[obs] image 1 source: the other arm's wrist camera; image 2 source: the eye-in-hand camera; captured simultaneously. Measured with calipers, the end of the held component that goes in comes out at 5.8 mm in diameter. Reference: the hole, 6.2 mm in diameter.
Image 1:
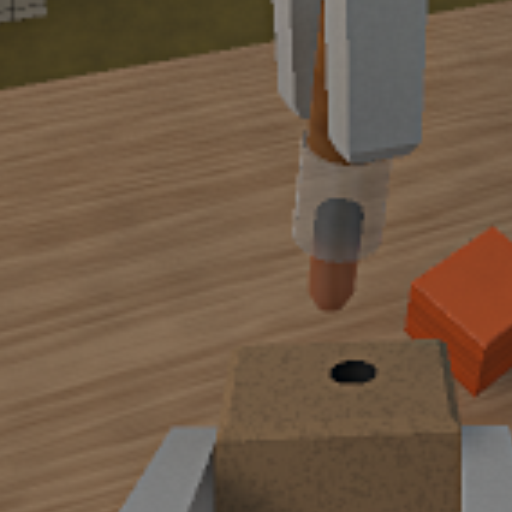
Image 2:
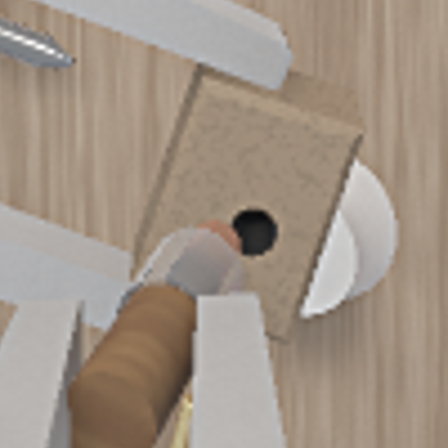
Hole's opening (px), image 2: (253, 232)
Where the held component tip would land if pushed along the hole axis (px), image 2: (220, 195)
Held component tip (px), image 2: (220, 237)
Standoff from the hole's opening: 12.1 mm
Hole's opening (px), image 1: (353, 372)
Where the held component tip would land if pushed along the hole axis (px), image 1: (328, 395)
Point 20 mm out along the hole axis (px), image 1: (355, 221)
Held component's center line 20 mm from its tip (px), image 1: (345, 162)
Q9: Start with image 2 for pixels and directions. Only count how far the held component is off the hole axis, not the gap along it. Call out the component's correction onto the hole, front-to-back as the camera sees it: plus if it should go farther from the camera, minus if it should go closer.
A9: +4.8 mm
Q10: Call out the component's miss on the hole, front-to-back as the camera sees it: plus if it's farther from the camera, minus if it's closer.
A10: -4.8 mm
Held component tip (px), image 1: (329, 301)
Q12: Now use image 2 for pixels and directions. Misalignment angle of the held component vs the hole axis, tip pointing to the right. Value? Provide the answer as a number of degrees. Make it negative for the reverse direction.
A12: 15
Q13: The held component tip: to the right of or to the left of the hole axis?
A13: Left
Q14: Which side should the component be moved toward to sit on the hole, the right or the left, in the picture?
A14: right
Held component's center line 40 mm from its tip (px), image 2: (110, 418)
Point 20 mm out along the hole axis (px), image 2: (256, 308)
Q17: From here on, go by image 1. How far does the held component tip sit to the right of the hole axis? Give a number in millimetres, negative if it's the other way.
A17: -3.1
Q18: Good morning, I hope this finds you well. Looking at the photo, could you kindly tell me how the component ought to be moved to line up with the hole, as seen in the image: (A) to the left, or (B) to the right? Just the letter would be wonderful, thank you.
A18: B
